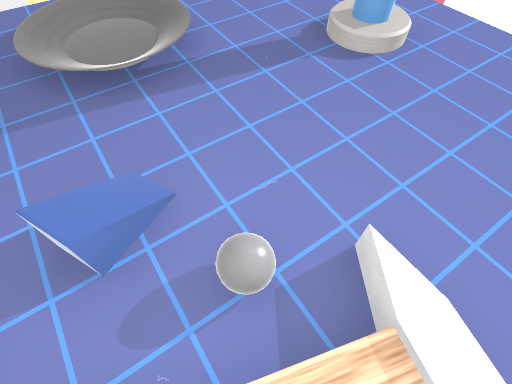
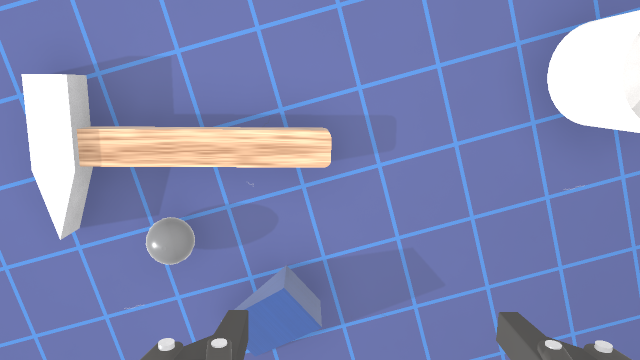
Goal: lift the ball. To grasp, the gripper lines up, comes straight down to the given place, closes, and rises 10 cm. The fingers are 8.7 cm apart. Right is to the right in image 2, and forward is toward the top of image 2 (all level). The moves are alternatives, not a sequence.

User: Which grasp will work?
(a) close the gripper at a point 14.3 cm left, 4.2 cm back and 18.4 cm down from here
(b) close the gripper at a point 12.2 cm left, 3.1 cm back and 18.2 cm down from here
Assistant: (b)
